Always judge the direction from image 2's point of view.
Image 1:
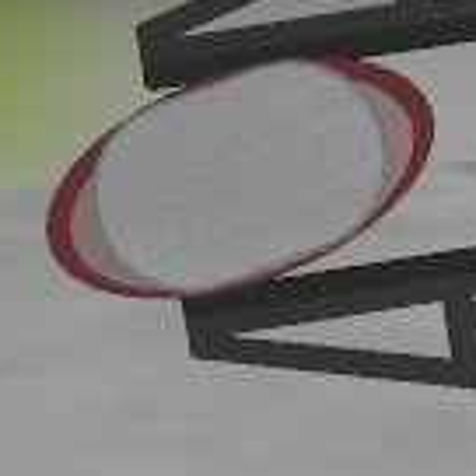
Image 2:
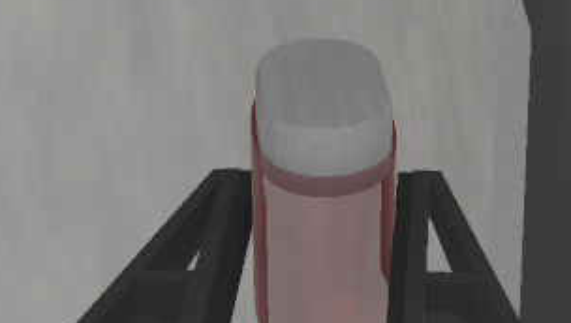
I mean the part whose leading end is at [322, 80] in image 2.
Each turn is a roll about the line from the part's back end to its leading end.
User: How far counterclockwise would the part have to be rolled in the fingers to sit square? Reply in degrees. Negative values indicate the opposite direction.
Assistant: -11
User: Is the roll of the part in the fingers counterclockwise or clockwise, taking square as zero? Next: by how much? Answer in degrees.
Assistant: Counterclockwise, 11°
